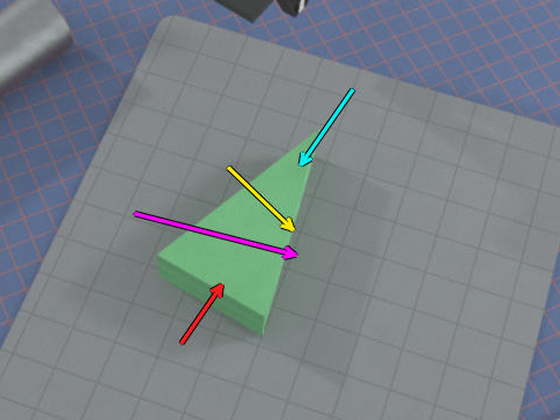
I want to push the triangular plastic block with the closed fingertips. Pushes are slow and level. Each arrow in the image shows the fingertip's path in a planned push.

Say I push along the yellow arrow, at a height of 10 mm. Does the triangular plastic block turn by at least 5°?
Yes
